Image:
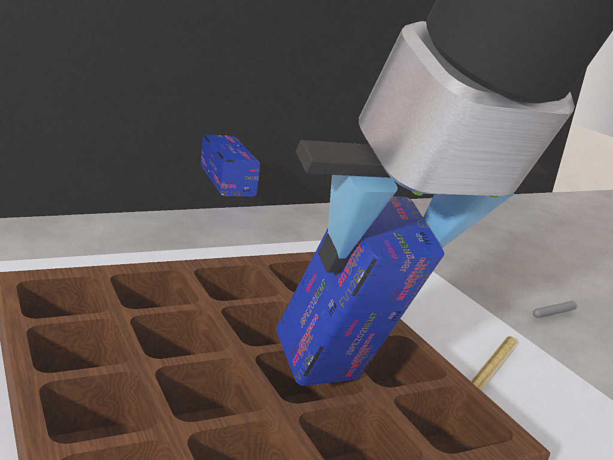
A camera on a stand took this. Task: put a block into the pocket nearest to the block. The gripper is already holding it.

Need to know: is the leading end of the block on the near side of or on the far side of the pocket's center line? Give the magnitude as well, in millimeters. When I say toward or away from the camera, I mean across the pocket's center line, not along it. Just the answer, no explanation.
Far side, 3.9 mm
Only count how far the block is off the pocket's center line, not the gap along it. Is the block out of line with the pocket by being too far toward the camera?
No
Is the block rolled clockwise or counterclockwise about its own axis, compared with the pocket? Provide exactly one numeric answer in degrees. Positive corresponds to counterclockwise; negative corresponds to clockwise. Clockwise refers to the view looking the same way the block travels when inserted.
0
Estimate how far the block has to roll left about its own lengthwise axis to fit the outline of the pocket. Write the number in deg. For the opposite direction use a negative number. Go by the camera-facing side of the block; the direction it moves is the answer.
0
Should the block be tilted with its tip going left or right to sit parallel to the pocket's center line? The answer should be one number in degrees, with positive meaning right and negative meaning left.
15
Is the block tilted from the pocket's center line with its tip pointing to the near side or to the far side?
Far side
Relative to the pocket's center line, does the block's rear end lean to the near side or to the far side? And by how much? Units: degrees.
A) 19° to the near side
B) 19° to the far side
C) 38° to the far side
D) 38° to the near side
A
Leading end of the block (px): (317, 351)
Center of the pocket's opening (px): (308, 372)
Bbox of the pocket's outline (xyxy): [250, 344, 369, 405]
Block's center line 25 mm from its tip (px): (337, 319)
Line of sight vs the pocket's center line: 58°
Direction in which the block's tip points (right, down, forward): [-0.34, 0.70, 0.63]
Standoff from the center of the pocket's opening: 9.8 mm
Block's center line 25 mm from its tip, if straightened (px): (325, 305)
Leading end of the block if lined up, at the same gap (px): (311, 355)
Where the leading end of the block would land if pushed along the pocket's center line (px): (314, 369)
